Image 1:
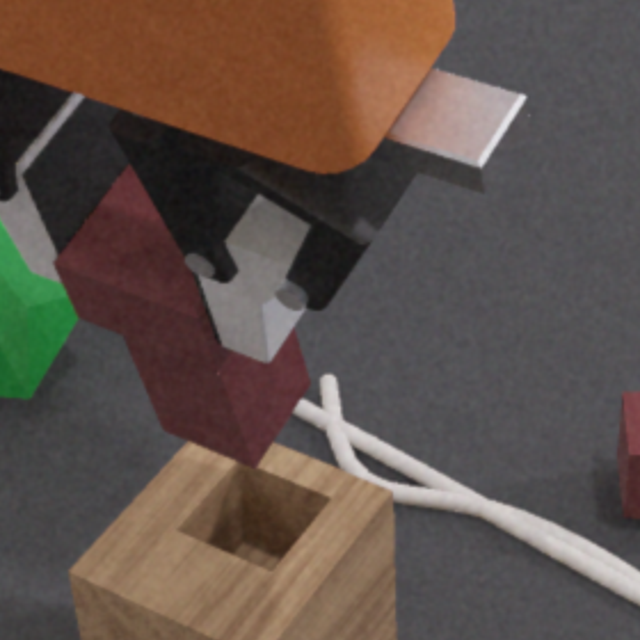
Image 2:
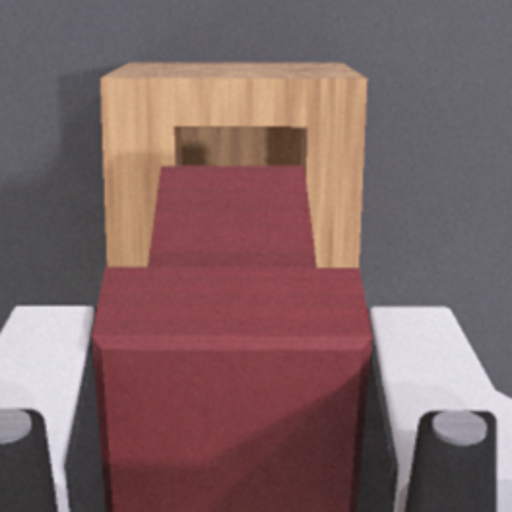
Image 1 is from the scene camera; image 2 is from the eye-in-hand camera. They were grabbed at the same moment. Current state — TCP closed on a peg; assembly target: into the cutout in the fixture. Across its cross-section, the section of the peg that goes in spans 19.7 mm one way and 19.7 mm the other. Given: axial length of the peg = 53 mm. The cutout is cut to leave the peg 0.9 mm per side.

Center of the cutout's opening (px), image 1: [254, 514]
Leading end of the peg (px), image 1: [237, 407]
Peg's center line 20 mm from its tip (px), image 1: [214, 343]
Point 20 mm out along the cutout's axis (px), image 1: [247, 437]
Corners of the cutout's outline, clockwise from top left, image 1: [238, 459], [332, 497], [272, 572], [175, 530]
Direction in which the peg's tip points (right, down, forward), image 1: [0.16, 0.60, 0.79]
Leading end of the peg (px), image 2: [232, 231]
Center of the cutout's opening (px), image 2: [240, 194]
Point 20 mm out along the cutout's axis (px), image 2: [239, 215]
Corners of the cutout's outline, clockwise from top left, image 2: [173, 126], [307, 126], [304, 259], [175, 258]
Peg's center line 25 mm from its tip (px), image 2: [232, 320]
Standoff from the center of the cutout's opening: 28.0 mm
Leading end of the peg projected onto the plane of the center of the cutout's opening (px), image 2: [234, 200]
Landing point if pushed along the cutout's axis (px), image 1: [247, 515]

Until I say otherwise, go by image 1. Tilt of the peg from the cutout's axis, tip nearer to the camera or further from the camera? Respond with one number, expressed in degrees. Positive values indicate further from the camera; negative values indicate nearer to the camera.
12

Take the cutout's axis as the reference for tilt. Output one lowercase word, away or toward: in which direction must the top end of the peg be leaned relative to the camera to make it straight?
away

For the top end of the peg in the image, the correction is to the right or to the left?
right

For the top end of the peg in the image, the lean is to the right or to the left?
left

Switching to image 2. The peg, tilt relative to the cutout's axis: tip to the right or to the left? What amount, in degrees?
Left, 1°
